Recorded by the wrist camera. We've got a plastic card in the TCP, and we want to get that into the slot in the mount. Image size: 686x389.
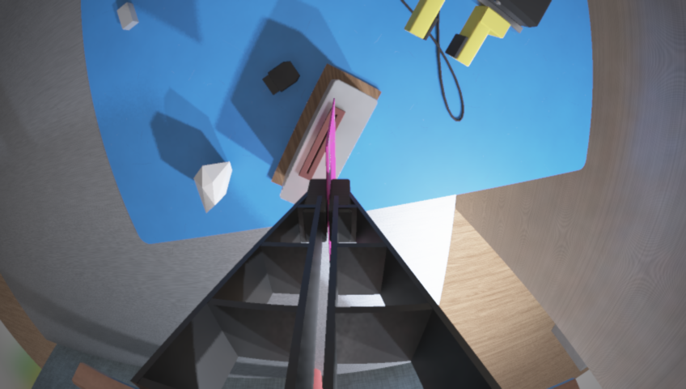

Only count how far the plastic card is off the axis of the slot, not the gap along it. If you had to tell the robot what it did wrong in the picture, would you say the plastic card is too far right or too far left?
I'd say it's too far right.
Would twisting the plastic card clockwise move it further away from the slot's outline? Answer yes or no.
No
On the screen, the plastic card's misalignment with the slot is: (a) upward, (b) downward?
(a) upward
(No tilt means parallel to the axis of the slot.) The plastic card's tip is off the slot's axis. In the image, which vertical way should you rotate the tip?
Down
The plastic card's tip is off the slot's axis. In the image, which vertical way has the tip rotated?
Up
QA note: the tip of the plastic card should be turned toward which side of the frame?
Left
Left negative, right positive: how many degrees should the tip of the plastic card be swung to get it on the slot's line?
-5.7°
